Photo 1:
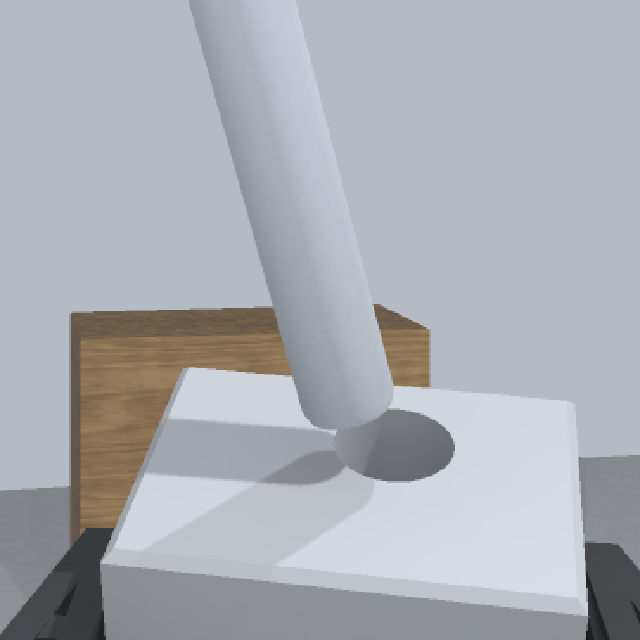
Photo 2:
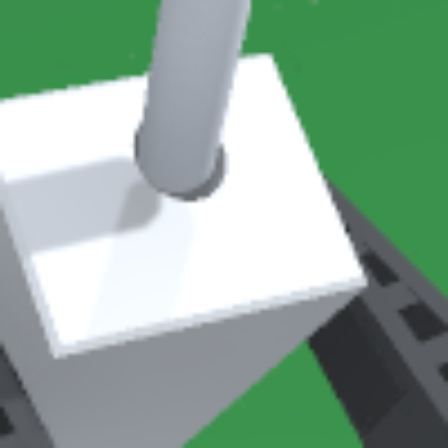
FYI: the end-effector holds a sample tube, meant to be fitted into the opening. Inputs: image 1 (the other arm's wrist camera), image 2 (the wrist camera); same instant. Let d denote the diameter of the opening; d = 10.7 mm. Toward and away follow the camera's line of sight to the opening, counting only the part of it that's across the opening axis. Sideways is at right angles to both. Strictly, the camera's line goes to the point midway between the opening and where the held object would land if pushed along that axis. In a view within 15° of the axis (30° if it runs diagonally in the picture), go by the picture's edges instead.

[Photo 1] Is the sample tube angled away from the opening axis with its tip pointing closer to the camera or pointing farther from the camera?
closer

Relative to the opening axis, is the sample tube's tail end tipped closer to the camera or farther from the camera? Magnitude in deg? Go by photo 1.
7° farther

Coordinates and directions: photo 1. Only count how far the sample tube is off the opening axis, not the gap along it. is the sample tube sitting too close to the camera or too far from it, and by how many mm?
too close to the camera, 2.0 mm

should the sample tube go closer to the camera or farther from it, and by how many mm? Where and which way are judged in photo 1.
farther from the camera, 2.0 mm

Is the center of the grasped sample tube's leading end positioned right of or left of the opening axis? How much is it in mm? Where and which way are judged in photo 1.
3.9 mm left

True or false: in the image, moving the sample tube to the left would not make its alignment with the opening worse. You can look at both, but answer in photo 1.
False

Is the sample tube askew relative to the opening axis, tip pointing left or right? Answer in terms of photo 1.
right

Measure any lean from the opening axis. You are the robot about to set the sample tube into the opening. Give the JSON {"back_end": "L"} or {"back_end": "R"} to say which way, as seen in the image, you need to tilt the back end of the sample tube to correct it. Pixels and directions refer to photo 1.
{"back_end": "R"}
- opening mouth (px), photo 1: [394, 444]
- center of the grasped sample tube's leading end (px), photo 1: [350, 407]
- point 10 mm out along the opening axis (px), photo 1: [398, 346]
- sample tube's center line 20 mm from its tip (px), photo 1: [292, 190]
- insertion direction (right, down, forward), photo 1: [-0.01, 0.92, 0.40]
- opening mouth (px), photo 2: [180, 154]
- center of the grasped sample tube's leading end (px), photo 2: [175, 160]
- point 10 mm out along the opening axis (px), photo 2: [216, 113]
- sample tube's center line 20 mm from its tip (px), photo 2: [193, 66]
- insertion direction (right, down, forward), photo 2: [-0.29, 0.55, 0.78]
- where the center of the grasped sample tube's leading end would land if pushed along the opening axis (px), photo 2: [157, 180]
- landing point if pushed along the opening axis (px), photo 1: [349, 455]
